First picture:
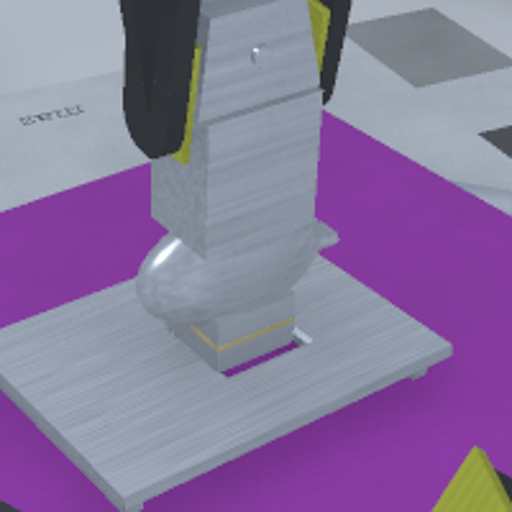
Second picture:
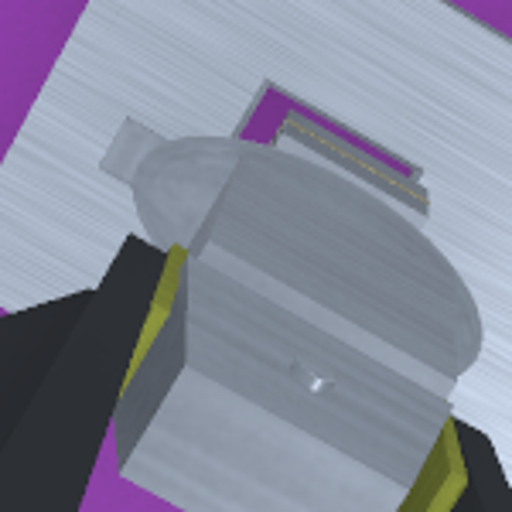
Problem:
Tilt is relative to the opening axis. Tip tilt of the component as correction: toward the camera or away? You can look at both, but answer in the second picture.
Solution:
As correction, the tip should be tilted 4° toward the camera.
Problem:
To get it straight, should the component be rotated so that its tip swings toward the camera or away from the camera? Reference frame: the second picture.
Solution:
Toward the camera
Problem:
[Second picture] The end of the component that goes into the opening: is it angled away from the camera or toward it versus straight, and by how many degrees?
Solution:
Away from the camera, 4°
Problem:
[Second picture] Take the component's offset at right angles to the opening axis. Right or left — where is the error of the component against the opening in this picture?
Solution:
Right
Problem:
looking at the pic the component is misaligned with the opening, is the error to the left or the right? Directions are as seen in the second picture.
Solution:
to the right
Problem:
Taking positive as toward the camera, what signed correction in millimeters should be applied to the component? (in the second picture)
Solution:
+0.7 mm
